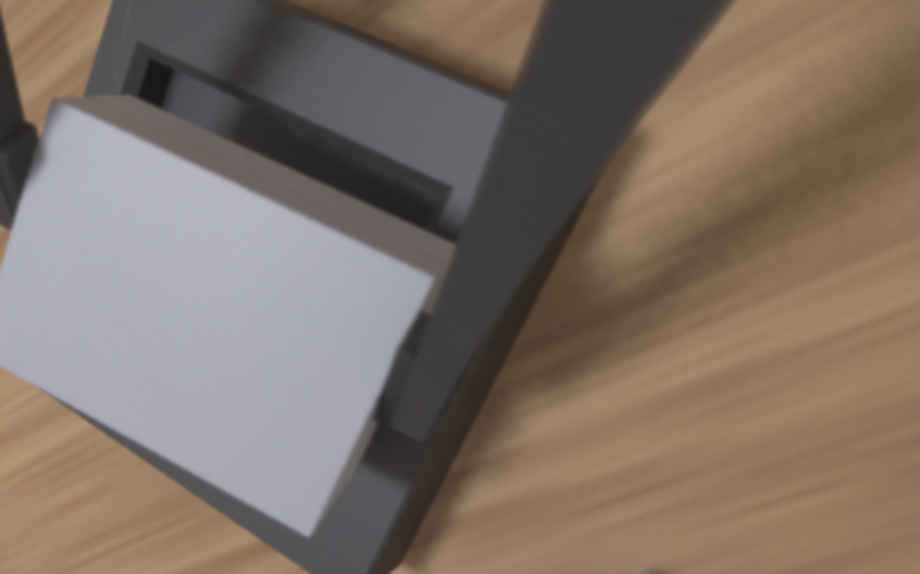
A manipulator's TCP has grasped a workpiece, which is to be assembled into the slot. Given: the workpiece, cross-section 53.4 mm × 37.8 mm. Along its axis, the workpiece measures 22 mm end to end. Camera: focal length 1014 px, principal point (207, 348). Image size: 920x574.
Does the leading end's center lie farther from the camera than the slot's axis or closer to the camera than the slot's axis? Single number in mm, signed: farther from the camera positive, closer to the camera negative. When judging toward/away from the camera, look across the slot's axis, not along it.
-5.9
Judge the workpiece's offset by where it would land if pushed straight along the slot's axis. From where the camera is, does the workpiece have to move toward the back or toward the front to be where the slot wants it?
back
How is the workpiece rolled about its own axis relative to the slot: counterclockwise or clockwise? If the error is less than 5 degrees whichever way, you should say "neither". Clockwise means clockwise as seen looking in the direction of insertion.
neither
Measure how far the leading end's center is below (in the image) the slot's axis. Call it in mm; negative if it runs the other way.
7.6
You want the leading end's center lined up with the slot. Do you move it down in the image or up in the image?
Up
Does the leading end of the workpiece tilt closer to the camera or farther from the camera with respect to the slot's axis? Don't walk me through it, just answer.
Farther
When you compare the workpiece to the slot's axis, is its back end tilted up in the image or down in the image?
Down
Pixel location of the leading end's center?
(240, 286)
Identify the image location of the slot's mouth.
(234, 237)
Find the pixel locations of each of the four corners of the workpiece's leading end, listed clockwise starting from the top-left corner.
(128, 94), (463, 248), (351, 476), (54, 318)
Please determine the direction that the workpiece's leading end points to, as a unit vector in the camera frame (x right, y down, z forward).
[0.37, -0.24, 0.90]
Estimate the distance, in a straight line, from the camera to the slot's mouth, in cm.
16.3 cm
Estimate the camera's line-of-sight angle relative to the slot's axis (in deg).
30.3 degrees
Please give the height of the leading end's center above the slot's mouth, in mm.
10.4 mm
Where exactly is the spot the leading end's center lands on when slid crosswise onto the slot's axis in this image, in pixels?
(199, 241)
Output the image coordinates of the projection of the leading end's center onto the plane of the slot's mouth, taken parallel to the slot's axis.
(273, 280)
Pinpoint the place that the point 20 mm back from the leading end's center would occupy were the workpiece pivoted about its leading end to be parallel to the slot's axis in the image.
(165, 301)
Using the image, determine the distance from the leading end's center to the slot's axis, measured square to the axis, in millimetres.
9.6 mm
